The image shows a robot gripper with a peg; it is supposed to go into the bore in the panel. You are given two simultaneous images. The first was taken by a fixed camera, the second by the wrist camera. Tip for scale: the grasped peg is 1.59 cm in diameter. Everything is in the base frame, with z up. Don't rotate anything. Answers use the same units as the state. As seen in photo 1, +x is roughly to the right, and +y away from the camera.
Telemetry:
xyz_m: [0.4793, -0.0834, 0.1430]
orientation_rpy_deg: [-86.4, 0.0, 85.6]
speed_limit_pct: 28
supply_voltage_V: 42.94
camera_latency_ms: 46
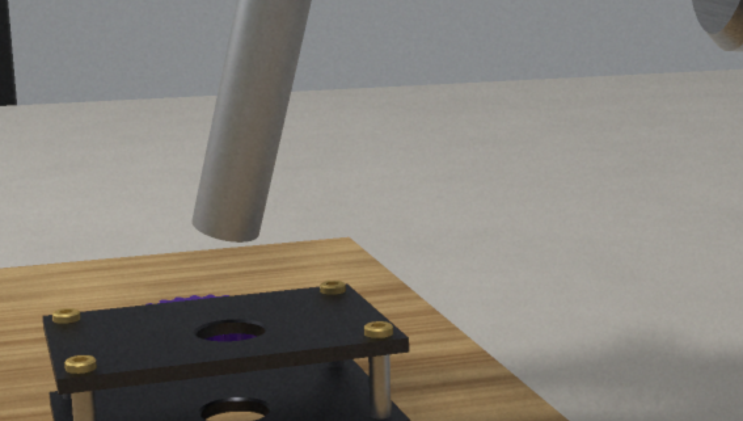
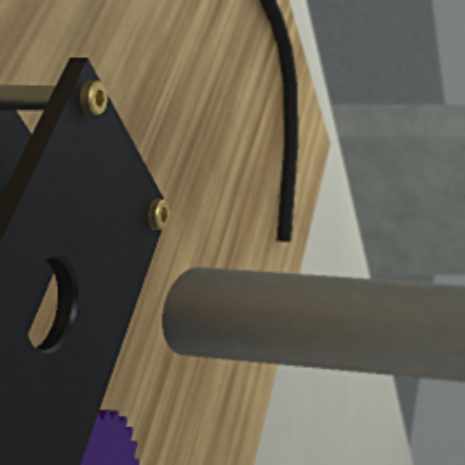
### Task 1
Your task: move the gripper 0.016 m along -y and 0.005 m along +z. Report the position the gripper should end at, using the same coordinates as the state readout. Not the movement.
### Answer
[0.4793, -0.0994, 0.1480]
